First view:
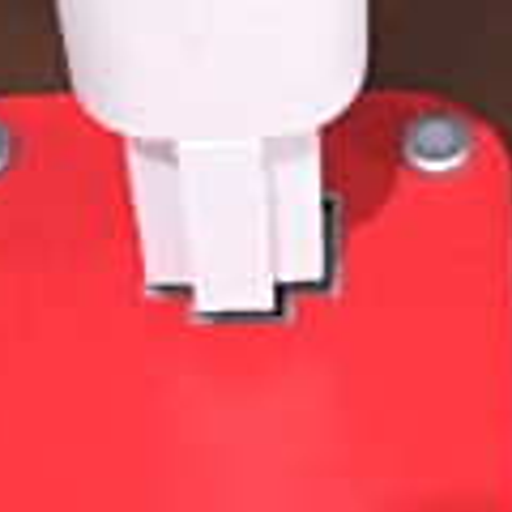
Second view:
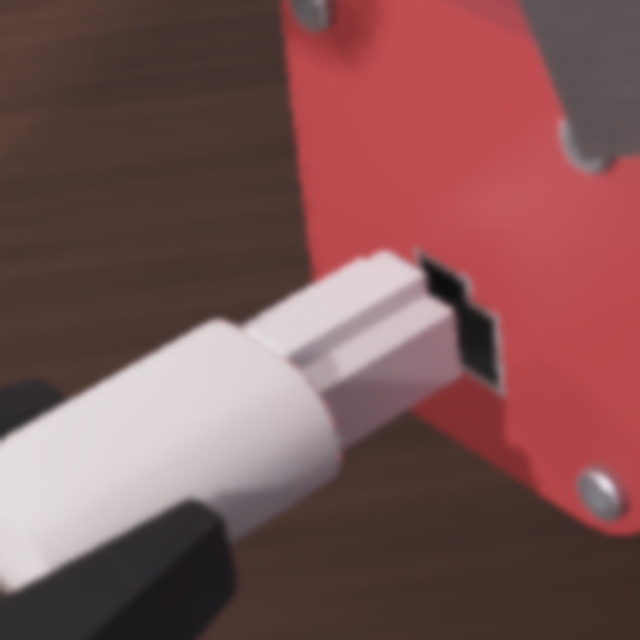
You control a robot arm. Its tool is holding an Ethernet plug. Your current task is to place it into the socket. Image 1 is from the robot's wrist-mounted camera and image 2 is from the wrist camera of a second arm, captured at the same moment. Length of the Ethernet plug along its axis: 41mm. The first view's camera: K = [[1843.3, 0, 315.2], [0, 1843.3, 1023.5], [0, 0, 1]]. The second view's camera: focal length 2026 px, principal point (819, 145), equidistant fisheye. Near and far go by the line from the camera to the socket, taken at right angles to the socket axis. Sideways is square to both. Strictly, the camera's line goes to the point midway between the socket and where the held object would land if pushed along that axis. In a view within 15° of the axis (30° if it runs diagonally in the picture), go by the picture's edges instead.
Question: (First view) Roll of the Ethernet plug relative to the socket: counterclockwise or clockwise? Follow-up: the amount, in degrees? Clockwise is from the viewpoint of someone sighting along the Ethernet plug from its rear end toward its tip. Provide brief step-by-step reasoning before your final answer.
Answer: Across its tip, its midline runs from (149, 246) to (321, 241)
Matched to the socket, that would run from (149, 244) to (321, 243)
So it's rolled about 1° counterclockwise
=> 1° counterclockwise
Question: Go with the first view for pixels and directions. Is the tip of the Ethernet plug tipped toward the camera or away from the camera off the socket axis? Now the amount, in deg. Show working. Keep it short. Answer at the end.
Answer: Tip at (235, 243)
10 mm back along its center line: (224, 131)
If it were straight, that would be at (224, 131)
The difference has a component of 0.0 px toward the camera
At about 13.02 px/mm, that's 0.0 / 13.02 = 0.0 mm
Its rear end leans asin(0.0 / 10) = 0° that way
=> 0°
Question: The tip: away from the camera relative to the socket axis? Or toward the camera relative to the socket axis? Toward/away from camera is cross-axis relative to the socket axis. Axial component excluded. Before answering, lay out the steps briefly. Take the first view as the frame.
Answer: The first view: tip at (235, 243), socket at (242, 245)
The second view: tip at (412, 315), socket at (447, 324)
Let g be the gap along the axis, d the offset away from the first view's camera, and s the offset to the right in the first view
s ≈ -0.5 mm
In the first view it looks 0.1 mm out along the axis: 0.65 g + 0.76 d = 0.1
In the second view it looks -2.2 mm across the axis (down is positive): 0.78 d - 0.62 s = -2.2
Solving: g = 3.9 mm, d = -3.2 mm
=> toward
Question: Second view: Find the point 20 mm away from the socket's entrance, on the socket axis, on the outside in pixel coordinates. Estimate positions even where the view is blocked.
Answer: (268, 433)
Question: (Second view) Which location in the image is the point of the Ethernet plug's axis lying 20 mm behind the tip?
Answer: (226, 426)
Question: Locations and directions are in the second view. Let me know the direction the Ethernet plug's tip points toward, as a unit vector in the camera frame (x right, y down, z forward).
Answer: [0.63, -0.40, 0.67]
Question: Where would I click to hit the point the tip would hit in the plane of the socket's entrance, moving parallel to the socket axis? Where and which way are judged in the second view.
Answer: (446, 294)
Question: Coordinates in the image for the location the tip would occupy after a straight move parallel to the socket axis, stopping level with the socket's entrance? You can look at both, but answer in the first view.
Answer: (239, 283)
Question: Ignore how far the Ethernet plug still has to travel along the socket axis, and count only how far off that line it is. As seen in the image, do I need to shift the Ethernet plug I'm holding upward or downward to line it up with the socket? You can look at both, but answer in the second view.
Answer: downward
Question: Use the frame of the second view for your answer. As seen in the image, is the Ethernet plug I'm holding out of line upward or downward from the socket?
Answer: upward
